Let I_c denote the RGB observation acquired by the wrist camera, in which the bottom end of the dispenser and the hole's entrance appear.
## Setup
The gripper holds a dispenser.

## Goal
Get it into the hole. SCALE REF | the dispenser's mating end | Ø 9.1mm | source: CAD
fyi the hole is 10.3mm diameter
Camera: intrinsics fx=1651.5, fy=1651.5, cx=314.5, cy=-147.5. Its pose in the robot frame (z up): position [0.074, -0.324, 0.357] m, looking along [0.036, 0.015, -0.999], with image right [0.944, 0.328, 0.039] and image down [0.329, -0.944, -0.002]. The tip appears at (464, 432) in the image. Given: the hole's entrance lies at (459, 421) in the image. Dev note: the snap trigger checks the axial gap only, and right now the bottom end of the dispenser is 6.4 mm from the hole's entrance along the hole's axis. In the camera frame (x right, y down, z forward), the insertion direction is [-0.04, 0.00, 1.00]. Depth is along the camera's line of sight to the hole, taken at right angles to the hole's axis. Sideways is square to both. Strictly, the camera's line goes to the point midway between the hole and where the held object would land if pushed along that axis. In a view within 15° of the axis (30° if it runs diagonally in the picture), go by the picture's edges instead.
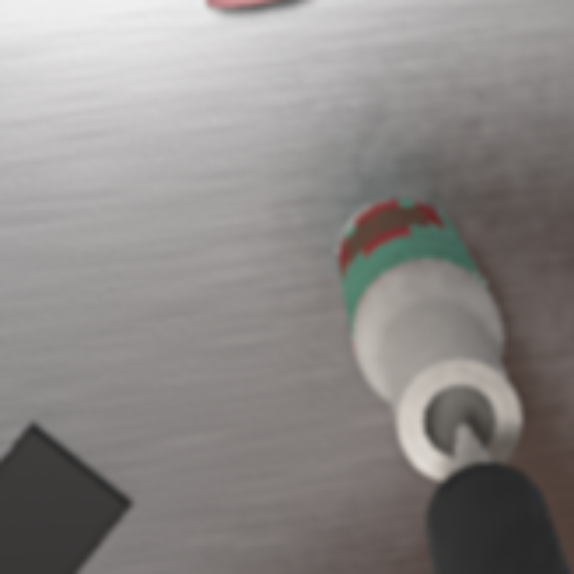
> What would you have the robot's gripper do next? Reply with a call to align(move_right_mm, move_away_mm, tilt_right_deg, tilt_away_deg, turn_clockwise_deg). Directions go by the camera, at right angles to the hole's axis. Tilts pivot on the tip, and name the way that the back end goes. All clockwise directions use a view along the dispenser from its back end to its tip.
align(-0.1, 0.8, 2, 1, 0)

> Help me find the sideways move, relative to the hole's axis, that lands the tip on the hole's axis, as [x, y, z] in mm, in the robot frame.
[0.5, -0.6, 0.0]

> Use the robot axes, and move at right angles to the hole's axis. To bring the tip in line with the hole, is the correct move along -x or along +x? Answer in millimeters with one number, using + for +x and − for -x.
0.5

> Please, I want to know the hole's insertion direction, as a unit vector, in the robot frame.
[0.00, 0.00, -1.00]

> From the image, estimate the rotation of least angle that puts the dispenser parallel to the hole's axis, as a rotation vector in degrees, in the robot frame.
[-1, 2, 0]

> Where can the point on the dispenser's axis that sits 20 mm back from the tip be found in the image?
(478, 489)

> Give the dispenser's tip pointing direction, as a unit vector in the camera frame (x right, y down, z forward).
[0.00, 0.00, 1.00]

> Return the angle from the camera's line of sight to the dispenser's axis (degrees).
20°

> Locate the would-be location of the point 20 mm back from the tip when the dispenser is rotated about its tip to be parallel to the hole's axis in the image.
(484, 488)

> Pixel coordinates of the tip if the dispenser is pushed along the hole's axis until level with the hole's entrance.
(458, 415)
